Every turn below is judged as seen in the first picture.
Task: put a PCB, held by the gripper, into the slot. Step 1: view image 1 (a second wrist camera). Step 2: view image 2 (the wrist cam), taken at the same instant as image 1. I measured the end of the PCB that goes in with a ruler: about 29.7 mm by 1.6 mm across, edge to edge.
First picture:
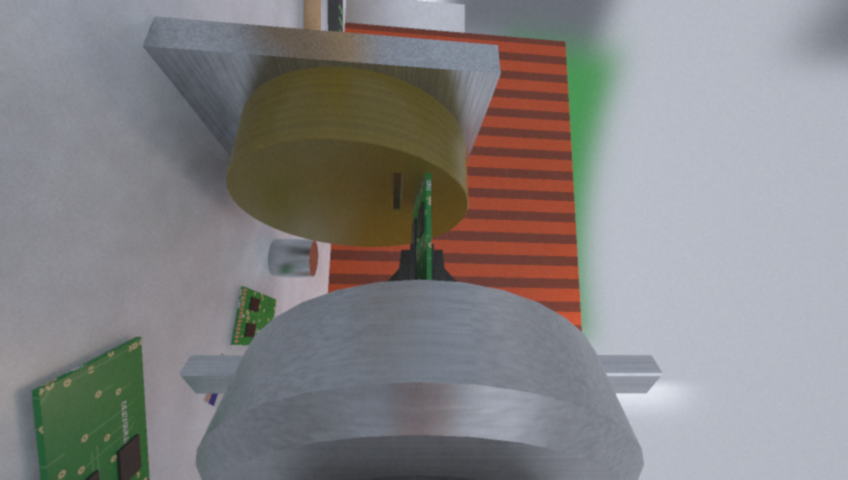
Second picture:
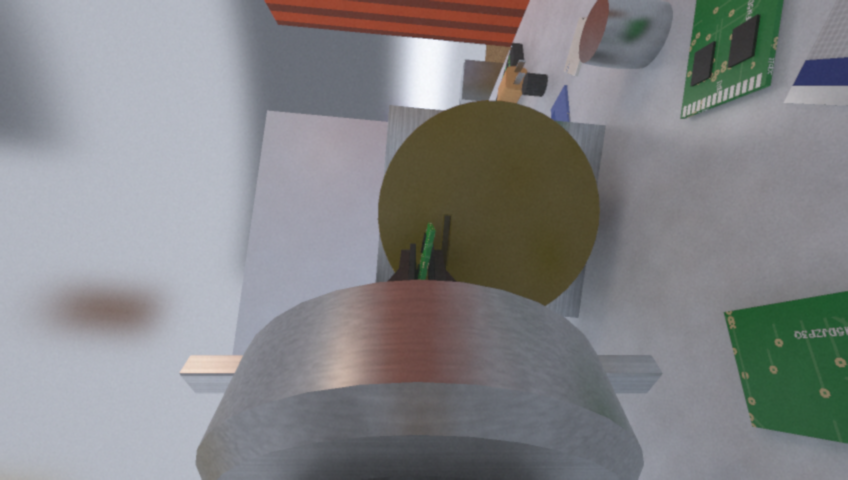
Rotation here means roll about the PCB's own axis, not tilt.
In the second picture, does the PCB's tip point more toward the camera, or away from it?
away
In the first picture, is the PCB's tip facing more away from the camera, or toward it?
away
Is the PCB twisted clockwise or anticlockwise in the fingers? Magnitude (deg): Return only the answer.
clockwise, 12°
